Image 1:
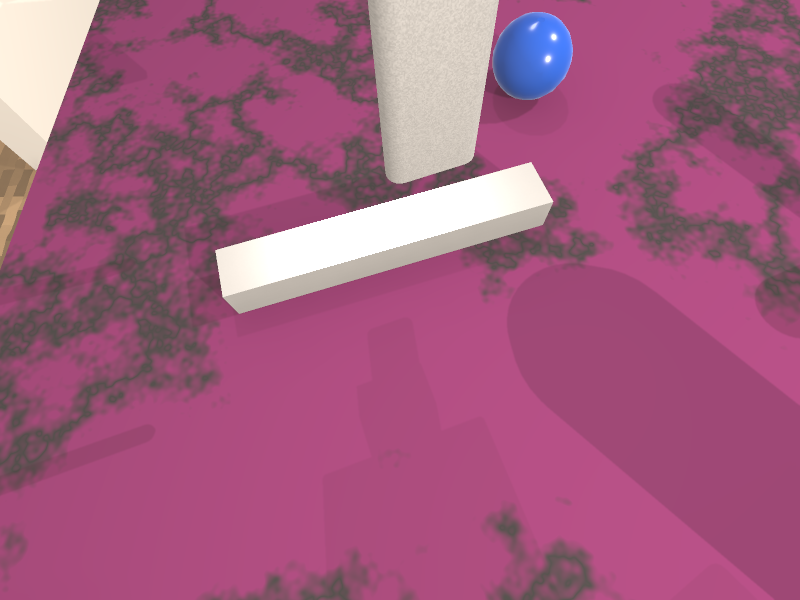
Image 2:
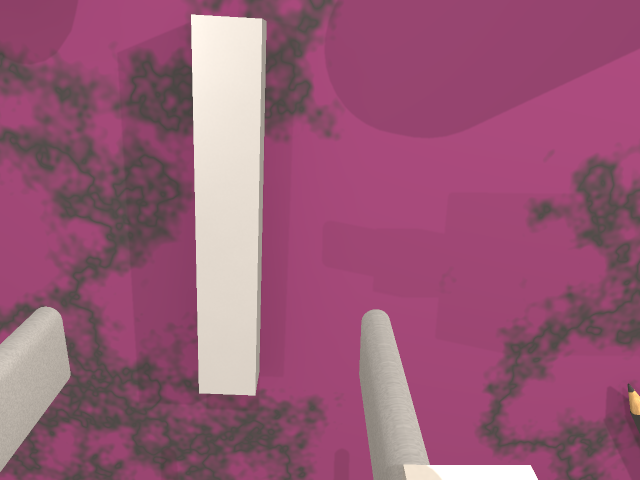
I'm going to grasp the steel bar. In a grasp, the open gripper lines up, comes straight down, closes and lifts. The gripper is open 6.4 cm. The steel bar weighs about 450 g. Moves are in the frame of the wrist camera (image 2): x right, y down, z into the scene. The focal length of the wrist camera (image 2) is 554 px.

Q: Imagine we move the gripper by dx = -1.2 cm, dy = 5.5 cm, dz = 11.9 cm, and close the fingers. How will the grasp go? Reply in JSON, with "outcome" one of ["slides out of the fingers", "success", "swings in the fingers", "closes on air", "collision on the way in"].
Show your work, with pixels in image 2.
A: Open fingertips: (166, 418) and (313, 419)
Their height above the table: 0.8 cm
Way in: clear.
Between the pads: nothing. They close 0.9 cm to the side of it.
Answer: {"outcome": "closes on air"}
